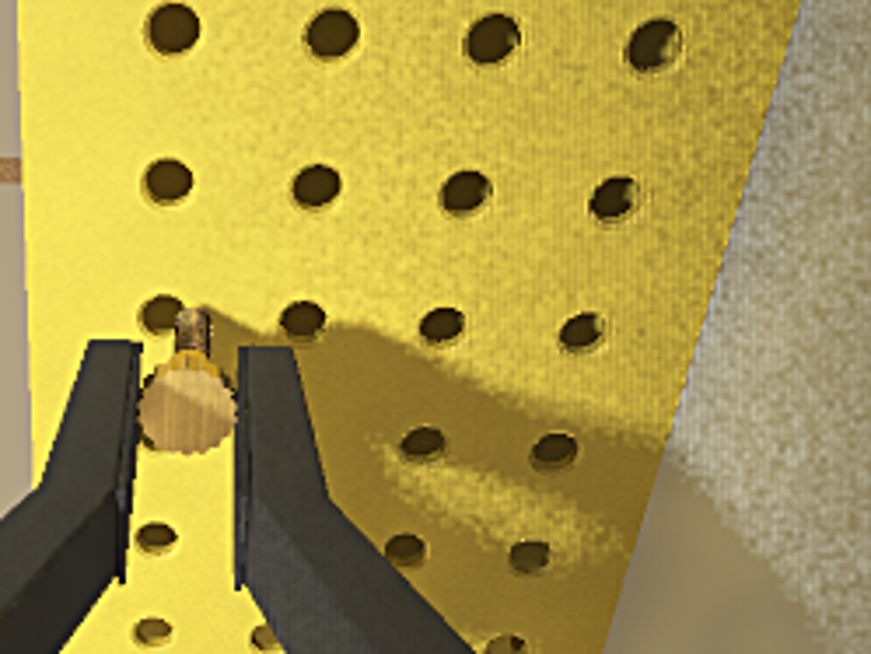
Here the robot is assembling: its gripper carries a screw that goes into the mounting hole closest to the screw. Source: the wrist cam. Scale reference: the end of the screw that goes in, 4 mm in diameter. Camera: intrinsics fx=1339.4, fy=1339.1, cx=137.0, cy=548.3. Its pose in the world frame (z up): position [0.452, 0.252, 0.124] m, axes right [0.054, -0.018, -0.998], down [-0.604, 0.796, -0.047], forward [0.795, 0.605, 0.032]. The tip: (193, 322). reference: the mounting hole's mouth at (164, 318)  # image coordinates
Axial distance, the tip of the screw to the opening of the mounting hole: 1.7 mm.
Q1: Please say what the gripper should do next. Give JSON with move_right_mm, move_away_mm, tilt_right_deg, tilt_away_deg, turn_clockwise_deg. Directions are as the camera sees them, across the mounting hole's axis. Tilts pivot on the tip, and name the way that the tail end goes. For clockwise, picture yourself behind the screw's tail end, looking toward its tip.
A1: {"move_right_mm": -3.2, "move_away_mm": 0.6, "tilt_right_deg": 1, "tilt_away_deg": 2, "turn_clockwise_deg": 0}
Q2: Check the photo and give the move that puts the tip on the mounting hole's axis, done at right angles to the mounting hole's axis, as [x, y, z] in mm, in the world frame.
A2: [0.0, 0.6, 3.2]
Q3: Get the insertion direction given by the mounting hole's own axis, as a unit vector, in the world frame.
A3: [1.00, 0.00, 0.00]
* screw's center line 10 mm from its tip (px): (190, 365)
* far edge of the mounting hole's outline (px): (163, 339)
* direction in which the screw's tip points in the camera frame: [0.07, -0.57, 0.82]
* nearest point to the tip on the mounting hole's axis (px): (164, 326)
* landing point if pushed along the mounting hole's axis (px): (194, 315)
